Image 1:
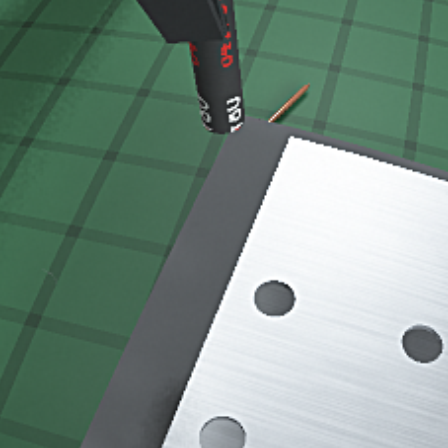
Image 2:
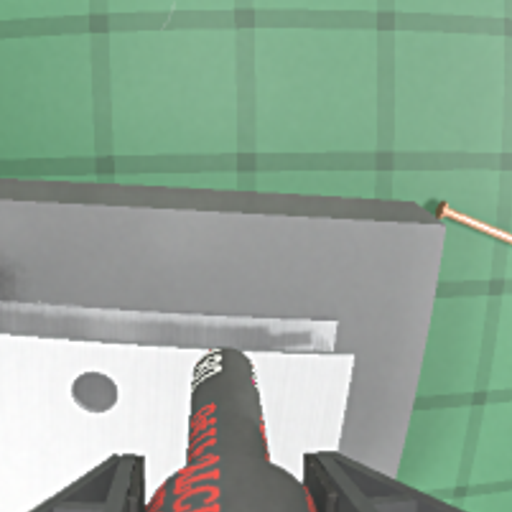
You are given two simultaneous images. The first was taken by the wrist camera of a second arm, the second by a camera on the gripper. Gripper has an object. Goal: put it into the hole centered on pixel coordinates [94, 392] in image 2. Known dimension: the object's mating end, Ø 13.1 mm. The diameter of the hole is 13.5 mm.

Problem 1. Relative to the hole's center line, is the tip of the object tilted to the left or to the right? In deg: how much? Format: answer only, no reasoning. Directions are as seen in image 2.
2° right

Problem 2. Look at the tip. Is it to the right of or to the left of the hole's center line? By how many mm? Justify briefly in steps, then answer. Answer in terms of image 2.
Tip at (224, 377), hole at (94, 392)
Gap along the axis ≈ 39.7 mm
Pushed straight in, it lands at (219, 304)
Its miss has a component of 110.6 px to the right
Scale that way ≈ 3.76 px/mm
Offset = 110.6 / 3.76 = 29.4 mm
Answer: 29.4 mm right

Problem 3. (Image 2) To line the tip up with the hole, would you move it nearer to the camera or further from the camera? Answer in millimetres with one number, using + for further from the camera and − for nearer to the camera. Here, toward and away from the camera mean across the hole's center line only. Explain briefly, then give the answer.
Image 2: tip at (224, 377), hole at (94, 392)
Image 1: tip at (223, 118), hole at (274, 298)
Let g be the gap along the axis, d the offset away from image 2's camera, and s the offset to the right in image 2
s ≈ 29.4 mm
In image 2 it looks -10.3 mm out along the axis: 0.51 g + 0.85 d - 0.13 s = -10.3
In image 1 it looks 52.6 mm out along the axis: 0.51 g - 0.26 d + 0.82 s = 52.6
Solving: g = 39.8 mm, d = -31.5 mm
Answer: 31.5

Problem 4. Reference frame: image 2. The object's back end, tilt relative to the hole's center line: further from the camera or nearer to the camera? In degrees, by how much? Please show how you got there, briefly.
If it were straight, the object would be seen about 28° from end-on
It's seen about 23° from end-on
Its back end leans 28 - 23 = 5° nearer to the camera, so its tip points further from the camera
Answer: 5° nearer
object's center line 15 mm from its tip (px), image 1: (218, 81)
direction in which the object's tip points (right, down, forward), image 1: [0.07, 0.47, 0.88]
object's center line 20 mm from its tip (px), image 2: (226, 421)
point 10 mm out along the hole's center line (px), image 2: (89, 411)
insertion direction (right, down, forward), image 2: [0.04, -0.24, 0.97]
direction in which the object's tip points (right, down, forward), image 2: [0.05, -0.16, 0.99]
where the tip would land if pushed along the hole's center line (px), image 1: (224, 199)

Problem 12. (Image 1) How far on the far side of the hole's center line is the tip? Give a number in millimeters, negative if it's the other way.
39.2
